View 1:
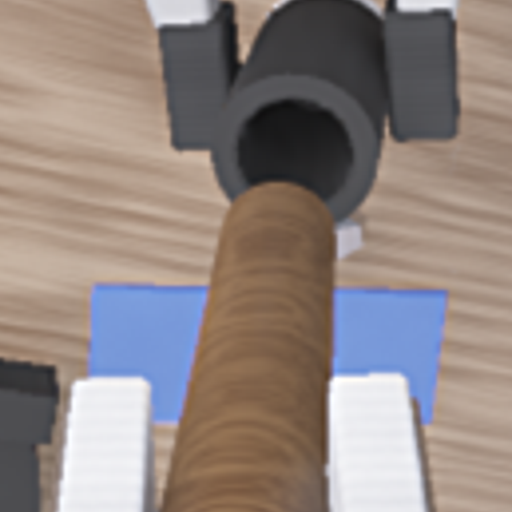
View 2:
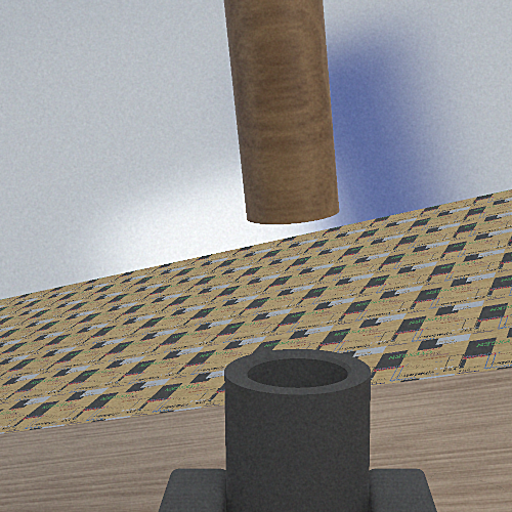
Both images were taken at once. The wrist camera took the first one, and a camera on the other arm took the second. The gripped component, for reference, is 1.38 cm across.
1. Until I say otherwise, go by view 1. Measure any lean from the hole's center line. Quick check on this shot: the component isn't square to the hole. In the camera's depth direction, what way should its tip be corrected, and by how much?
Toward the camera, 5.2°
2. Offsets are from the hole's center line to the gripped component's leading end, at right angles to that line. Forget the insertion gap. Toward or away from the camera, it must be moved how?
Toward the camera
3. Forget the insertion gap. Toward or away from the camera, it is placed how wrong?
Too far away from the camera
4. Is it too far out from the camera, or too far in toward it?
Too far out from the camera, 1.1 mm.
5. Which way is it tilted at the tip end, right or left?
left
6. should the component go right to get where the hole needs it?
no
